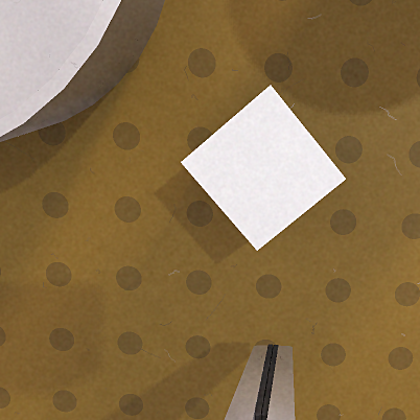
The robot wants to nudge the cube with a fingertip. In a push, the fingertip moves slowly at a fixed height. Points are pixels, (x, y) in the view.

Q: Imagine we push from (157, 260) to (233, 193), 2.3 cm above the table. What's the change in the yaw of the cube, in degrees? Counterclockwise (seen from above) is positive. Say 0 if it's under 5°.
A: 0
